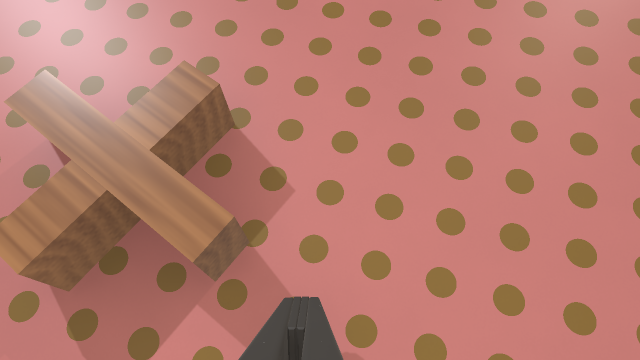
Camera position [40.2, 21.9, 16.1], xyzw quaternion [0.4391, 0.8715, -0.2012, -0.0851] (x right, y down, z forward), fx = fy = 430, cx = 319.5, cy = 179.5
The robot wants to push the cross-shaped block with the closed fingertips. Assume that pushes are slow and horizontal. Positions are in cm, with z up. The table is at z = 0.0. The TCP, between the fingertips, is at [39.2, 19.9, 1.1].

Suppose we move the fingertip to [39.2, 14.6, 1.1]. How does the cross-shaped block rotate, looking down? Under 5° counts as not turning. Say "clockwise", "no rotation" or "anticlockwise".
no rotation
